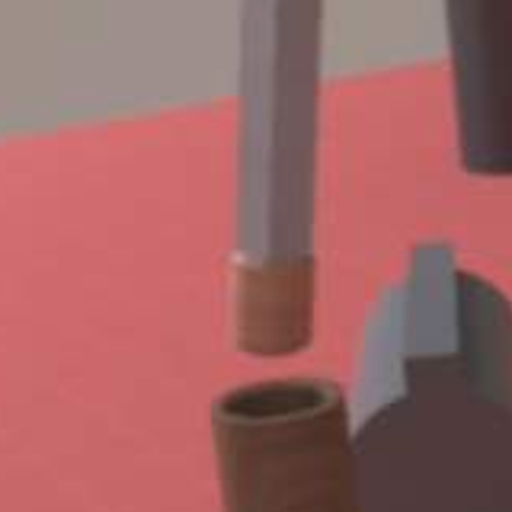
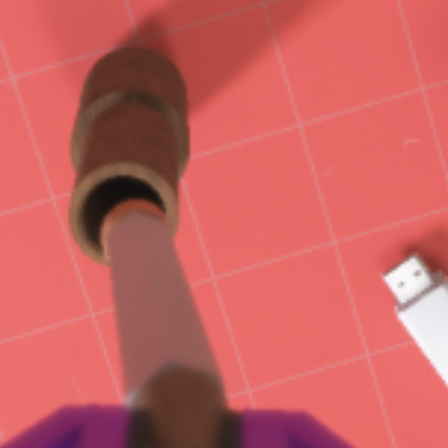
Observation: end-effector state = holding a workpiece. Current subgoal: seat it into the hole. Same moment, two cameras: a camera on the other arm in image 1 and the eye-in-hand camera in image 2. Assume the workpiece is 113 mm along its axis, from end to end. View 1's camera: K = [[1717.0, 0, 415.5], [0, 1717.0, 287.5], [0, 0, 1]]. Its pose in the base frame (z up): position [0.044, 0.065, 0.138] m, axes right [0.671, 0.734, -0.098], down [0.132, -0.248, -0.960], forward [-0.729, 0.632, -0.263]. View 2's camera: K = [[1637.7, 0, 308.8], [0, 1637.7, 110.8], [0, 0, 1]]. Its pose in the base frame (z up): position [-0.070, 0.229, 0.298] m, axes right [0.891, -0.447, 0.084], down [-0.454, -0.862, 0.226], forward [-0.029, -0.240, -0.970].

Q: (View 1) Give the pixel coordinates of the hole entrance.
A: (277,398)
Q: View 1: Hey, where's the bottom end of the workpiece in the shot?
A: (271,346)
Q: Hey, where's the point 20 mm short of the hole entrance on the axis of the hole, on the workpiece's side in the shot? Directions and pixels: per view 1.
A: (255,227)
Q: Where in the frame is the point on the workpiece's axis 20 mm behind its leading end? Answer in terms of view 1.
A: (276,170)
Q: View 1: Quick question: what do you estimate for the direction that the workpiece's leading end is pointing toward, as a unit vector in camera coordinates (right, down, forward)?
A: [-0.06, 0.96, 0.28]
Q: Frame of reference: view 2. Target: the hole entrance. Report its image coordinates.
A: (123,216)
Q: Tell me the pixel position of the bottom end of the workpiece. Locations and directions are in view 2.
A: (136,232)
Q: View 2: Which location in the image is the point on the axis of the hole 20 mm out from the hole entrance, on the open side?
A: (119,261)
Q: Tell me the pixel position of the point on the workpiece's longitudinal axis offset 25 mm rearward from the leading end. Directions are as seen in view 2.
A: (143,264)
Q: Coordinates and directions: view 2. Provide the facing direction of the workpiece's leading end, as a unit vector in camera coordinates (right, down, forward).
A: [-0.14, -0.08, 0.99]
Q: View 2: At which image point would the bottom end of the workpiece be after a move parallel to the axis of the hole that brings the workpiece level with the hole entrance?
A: (136,218)
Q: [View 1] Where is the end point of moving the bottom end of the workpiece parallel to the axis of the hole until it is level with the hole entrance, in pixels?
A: (278,403)
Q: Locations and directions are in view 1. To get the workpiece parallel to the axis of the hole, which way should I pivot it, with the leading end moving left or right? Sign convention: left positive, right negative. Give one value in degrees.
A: -9
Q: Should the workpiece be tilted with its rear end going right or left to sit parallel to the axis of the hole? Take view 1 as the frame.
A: Left
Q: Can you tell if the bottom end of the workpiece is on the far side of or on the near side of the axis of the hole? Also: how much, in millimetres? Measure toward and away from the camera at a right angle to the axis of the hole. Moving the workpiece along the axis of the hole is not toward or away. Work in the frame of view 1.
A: 2 mm to the near side
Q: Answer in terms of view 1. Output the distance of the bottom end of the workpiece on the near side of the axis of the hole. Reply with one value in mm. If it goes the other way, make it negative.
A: +2
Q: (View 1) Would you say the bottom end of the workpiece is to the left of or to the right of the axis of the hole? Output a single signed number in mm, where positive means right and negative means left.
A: 0
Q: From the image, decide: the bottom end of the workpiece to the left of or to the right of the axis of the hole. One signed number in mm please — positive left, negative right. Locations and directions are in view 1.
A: 0
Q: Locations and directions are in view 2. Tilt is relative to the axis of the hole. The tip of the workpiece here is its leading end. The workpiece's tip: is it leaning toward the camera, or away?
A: away
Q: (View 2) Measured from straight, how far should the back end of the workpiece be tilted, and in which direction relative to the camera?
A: 8°, away from the camera
